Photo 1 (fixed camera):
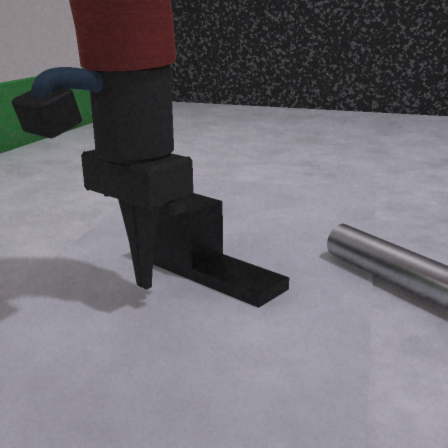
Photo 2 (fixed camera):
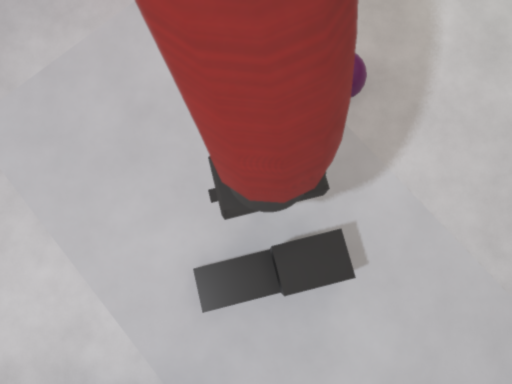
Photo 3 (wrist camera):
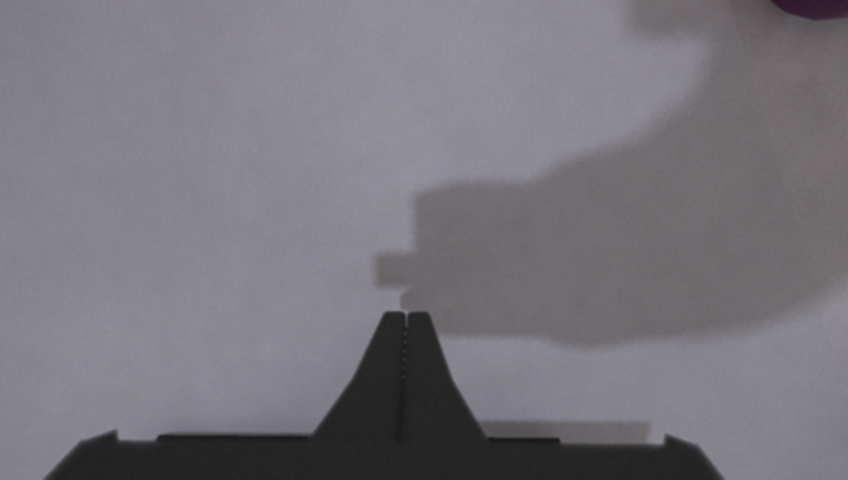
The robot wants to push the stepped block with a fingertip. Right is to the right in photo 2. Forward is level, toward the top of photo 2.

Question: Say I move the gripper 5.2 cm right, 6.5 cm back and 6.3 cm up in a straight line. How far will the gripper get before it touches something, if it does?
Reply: About 6.1 cm
